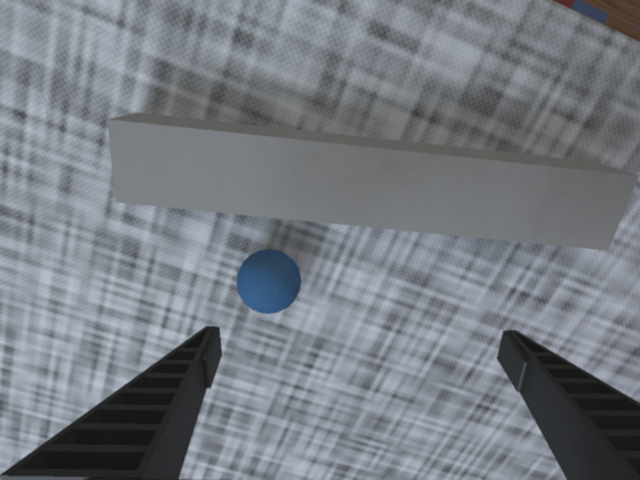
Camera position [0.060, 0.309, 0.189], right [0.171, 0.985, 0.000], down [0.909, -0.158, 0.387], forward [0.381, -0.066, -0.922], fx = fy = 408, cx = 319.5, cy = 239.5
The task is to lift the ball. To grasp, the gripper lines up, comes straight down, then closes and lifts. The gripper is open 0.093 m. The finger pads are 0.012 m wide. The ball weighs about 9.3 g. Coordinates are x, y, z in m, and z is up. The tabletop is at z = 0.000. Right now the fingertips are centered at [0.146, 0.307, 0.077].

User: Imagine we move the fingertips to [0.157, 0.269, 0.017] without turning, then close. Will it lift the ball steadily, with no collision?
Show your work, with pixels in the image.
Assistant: Open fingertips: [178, 295] and [369, 297]
Their height above the table: 0.017 m
Way in: clear.
The fingers overlap it by 0.014 m from their tips.
Width at the pads: 0.029 m
Once gripped, the pads press on it about 15° from head-on.
Weight: about 9.3 g
Center of mass: [269, 281], 0.008 m horizontally from the middle of where it's gripped
The pads can hold that.
Answer: Yes.

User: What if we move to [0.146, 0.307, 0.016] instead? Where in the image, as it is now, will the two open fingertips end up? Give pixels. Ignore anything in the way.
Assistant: [250, 261] and [446, 263]

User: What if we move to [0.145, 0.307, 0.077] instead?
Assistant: [220, 338] and [499, 341]

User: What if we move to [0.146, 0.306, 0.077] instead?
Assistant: [218, 341] and [496, 344]

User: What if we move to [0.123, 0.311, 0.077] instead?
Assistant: [214, 278] and [511, 282]
